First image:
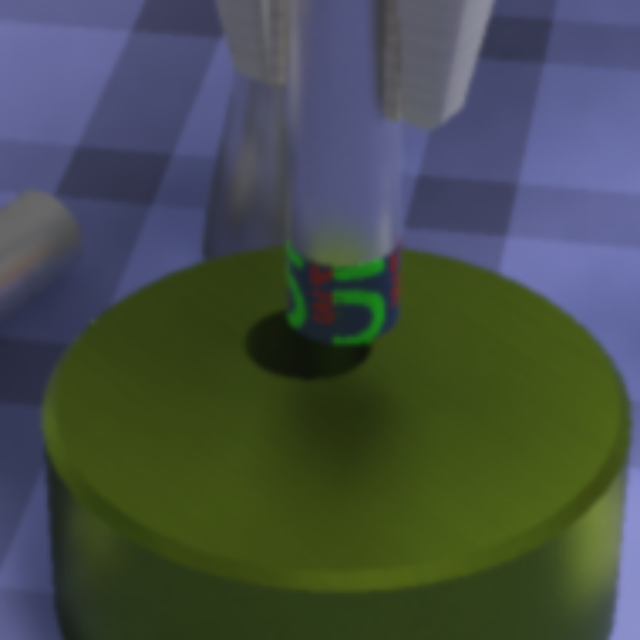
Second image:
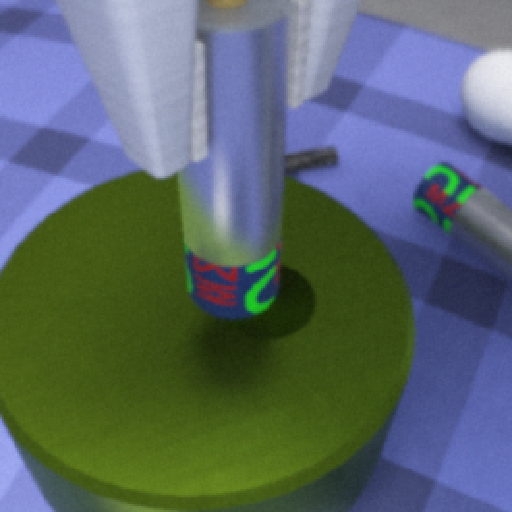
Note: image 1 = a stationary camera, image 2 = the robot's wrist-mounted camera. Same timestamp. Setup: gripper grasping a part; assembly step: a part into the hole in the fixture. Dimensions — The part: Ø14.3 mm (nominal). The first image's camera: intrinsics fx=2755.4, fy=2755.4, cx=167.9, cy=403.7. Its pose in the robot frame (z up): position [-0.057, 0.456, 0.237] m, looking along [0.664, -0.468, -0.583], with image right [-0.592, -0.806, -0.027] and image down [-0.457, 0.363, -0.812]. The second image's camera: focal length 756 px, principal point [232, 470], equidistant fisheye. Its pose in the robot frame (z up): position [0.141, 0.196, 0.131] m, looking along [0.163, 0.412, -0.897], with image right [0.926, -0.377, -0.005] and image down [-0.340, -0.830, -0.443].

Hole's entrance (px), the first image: [308, 342]
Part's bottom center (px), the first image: [343, 314]
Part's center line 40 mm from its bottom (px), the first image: [344, 40]
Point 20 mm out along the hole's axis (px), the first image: [308, 213]
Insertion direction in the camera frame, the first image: [0.03, 0.81, 0.58]
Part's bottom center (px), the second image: [233, 284]
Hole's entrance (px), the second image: [265, 299]
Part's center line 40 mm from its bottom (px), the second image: [228, 71]
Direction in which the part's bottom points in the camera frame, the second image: [0.02, 0.45, 0.89]
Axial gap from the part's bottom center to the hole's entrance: 7.3 mm
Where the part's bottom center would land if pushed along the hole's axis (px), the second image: [233, 313]
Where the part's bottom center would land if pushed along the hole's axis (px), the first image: [342, 361]

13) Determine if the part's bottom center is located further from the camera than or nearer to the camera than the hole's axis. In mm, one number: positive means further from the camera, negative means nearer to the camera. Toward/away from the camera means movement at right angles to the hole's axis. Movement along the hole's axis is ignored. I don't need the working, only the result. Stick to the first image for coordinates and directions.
-4.3

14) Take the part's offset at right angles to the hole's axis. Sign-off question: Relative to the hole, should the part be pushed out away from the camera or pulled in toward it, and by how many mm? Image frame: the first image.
Out away from the camera, 4.3 mm

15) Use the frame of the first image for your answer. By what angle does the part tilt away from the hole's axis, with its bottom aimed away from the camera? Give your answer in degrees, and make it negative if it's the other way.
1

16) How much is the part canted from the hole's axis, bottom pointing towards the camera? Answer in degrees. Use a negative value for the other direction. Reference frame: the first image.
-1

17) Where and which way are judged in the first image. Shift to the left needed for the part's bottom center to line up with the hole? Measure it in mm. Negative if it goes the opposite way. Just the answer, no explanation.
4.5

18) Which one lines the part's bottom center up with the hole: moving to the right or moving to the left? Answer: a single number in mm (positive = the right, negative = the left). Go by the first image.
-4.5

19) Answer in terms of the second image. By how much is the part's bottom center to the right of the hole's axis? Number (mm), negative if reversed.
-5.3
